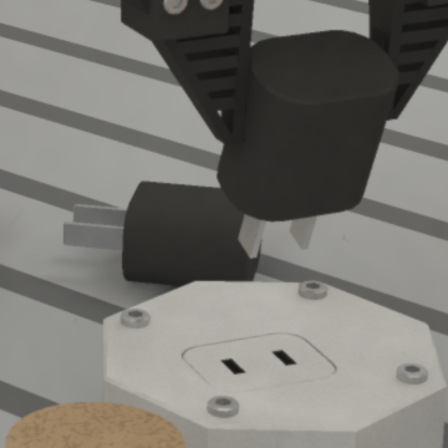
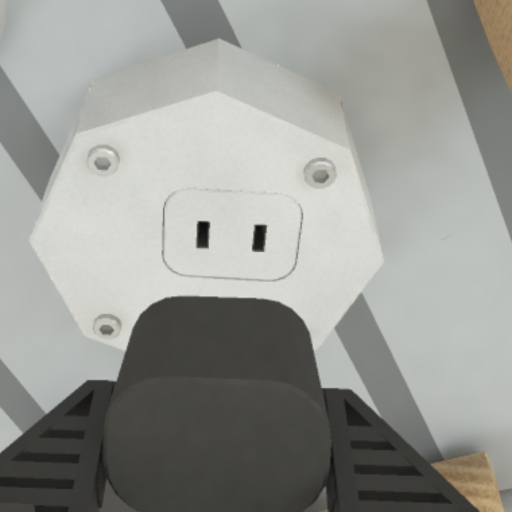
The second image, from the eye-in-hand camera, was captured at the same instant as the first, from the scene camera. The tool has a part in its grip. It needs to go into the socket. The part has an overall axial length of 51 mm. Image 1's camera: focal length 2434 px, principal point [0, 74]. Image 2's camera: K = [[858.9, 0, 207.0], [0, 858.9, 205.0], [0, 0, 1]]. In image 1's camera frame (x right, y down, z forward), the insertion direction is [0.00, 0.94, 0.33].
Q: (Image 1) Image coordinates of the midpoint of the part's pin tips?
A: [272, 245]

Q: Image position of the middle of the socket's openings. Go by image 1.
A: [258, 362]

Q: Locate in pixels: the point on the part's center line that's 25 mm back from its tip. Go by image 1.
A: [297, 158]

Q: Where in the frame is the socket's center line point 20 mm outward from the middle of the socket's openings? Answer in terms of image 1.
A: [262, 280]

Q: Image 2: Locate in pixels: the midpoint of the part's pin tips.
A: [222, 317]

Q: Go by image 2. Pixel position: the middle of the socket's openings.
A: [231, 236]

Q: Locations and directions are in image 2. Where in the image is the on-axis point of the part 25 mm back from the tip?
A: [219, 373]

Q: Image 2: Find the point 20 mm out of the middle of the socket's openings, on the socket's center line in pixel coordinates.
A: [230, 294]

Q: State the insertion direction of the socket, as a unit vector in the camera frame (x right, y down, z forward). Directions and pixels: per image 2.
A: [0.03, -0.57, 0.82]

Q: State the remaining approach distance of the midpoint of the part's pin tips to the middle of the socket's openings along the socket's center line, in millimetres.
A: 29 mm

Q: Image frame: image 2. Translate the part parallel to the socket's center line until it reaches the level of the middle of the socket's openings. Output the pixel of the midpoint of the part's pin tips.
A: [224, 231]

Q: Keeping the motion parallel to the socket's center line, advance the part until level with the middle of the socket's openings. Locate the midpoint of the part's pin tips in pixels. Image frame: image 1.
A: [267, 363]

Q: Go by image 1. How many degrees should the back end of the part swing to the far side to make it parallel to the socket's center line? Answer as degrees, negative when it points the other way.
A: +18

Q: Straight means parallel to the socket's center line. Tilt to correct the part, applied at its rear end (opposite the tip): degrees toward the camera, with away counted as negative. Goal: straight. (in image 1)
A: -18°

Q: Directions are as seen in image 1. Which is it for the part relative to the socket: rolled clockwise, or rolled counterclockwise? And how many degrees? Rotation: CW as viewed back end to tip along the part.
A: 2° counterclockwise

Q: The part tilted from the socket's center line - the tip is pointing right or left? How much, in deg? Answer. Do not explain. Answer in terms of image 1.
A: 10° left

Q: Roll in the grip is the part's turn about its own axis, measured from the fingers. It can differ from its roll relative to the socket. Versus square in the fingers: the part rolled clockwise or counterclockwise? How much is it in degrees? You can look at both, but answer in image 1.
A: 0°

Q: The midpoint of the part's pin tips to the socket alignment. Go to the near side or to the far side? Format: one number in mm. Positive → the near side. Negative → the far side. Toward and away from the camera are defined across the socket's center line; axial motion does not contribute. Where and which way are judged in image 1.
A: 0
